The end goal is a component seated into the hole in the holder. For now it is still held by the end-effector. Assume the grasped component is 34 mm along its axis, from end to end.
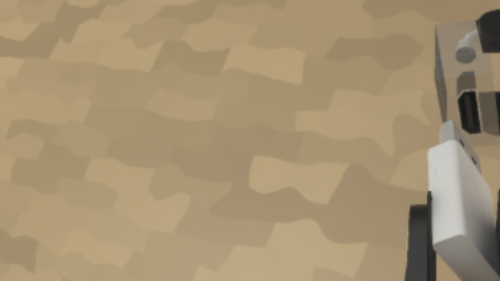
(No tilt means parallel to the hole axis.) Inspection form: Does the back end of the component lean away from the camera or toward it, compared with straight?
The back end leans 2° away from the camera.
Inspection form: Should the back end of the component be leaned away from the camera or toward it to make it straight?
The back end should be leaned 2° toward the camera.
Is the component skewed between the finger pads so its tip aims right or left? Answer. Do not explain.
Left
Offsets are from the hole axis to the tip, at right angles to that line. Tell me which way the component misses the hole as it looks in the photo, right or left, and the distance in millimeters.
Left, 3.1 millimeters
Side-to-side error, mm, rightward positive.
-3.1 mm
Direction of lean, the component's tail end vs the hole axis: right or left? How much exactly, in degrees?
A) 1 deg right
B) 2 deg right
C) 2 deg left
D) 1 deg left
B
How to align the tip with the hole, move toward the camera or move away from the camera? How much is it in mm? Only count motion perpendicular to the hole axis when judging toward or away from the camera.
Away, 10.6 mm
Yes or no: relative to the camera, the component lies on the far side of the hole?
No
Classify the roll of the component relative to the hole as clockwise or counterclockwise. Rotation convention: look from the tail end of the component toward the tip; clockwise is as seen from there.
Counterclockwise
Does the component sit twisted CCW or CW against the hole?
It sits twisted 19° CCW.
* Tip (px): (457, 142)
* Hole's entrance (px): (469, 113)
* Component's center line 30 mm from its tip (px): (466, 247)
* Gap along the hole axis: 23.9 mm
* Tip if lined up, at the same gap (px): (472, 175)
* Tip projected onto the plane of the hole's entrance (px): (455, 81)
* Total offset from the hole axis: 11.0 mm
